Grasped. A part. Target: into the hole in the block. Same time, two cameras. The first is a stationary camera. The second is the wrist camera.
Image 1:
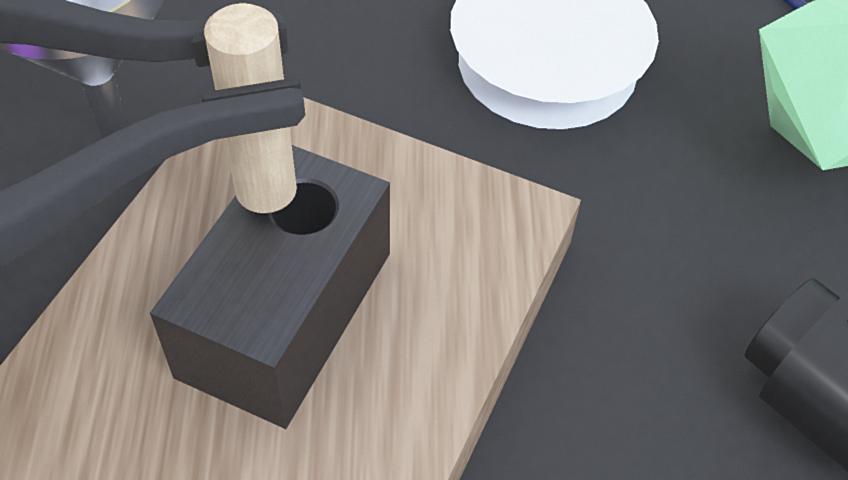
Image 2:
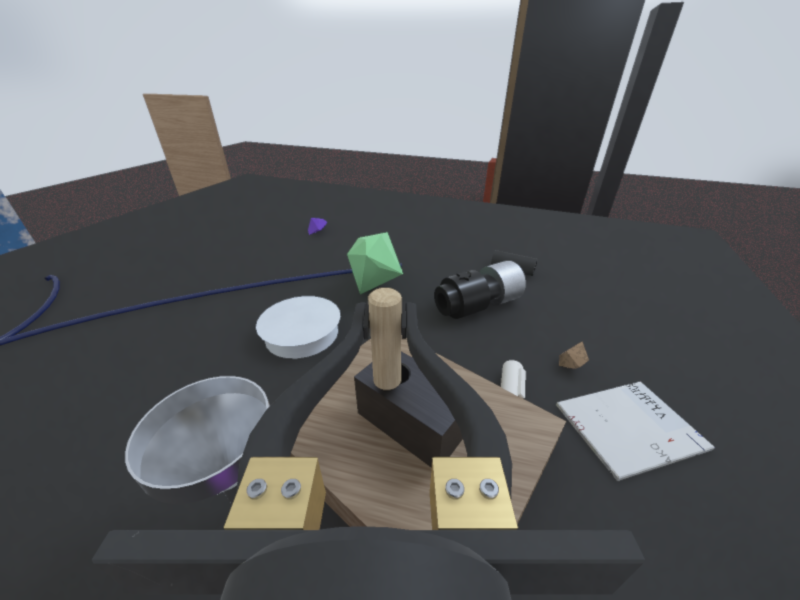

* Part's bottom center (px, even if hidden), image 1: (266, 192)
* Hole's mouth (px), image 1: (303, 206)
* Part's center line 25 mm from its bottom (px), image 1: (254, 117)
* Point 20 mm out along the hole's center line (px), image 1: (297, 148)
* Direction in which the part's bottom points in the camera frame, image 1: [-0.03, 0.58, 0.81]
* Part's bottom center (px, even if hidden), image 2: (387, 380)
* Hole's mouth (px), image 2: (395, 372)
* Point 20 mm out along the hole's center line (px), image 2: (395, 343)
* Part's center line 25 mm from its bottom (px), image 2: (386, 342)
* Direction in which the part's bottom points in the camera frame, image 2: [0.00, 0.83, 0.56]
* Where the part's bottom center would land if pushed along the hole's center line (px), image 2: (387, 384)
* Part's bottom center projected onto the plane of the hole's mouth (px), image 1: (267, 198)
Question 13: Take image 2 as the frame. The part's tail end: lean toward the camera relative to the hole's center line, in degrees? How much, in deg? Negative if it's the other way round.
0.0
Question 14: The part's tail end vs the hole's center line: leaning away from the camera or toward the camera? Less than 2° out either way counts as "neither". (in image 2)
neither
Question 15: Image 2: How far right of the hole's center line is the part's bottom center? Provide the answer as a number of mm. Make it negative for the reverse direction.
-4.2
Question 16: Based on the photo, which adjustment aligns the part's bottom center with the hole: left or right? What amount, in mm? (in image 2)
Right, 4.2 mm
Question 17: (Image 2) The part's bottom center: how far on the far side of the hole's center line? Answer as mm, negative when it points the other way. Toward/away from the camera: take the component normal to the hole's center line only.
-7.5
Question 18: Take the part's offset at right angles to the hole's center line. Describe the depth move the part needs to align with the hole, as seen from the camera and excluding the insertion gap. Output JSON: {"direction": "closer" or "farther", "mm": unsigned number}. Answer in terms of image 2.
{"direction": "farther", "mm": 7.5}
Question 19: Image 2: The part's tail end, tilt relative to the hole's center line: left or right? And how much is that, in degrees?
0.0°
